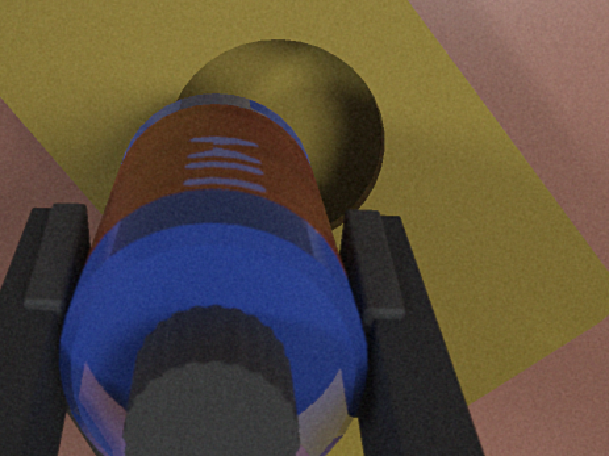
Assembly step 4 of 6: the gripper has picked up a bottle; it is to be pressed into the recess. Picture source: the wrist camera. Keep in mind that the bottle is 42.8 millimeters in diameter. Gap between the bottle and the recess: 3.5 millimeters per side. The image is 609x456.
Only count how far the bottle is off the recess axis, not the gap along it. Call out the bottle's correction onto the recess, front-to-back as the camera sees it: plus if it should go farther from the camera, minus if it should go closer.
-6 mm
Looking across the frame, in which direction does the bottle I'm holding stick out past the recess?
To the left.
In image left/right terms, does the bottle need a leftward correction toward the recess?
No
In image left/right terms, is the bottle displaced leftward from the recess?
Yes
